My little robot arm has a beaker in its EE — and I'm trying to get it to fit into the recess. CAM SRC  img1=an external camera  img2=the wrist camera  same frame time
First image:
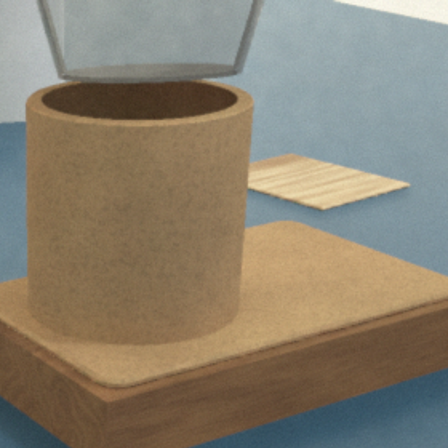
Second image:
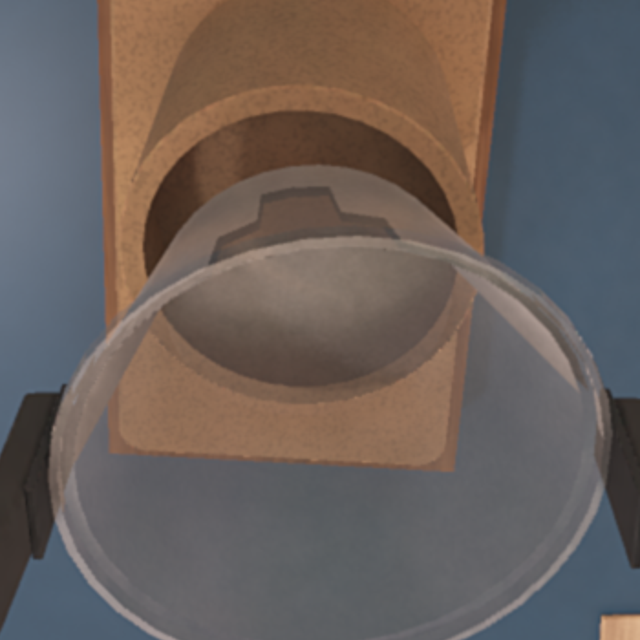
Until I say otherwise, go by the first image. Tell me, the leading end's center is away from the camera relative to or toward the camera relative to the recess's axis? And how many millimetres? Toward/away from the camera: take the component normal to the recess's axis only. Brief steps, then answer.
The first image: leading end at (149, 74), recess at (138, 97)
The second image: leading end at (308, 297), recess at (300, 255)
Let g be the gap along the axis, d the offset away from the first image's camera, and s the offset to the right in the first image
s ≈ 2.2 mm
In the first image it looks 5.2 mm out along the axis: 0.98 g + 0.21 d = 5.2
In the second image it looks 1.5 mm across the axis (right is positive): 0.81 d - 0.59 s = 1.5
Solving: g = 4.6 mm, d = 3.5 mm
Answer: Away, 3.5 mm

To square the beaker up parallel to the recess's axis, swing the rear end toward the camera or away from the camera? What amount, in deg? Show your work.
Leading end at (149, 74)
10 mm back along its center line: (149, 28)
If it were straight, that would be at (150, 29)
The difference has a component of 0.8 px away from the camera
At about 0.74 px/mm, that's 0.8 / 0.74 = 1.1 mm
Its rear end leans asin(1.1 / 10) = 6° that way, so its leading end points toward the camera
Answer: Toward, 6°

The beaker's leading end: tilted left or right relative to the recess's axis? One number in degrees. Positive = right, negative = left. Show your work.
Leading end at (149, 74)
10 mm back along its center line: (149, 28)
If it were straight, that would be at (150, 29)
The difference has a component of 1.1 px left
At about 4.51 px/mm, that's 1.1 / 4.51 = 0.2 mm
Its rear end leans asin(0.2 / 10) = 1° that way, so its leading end points right
Answer: 1
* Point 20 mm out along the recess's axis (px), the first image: (141, 6)
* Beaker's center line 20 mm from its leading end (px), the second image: (322, 395)
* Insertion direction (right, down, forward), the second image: [0.04, -0.36, 0.93]
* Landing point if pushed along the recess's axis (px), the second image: (309, 279)
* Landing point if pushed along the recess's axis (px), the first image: (148, 94)

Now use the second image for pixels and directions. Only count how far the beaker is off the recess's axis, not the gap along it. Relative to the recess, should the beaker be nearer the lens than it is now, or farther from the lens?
Nearer

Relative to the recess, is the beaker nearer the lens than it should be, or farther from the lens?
Farther
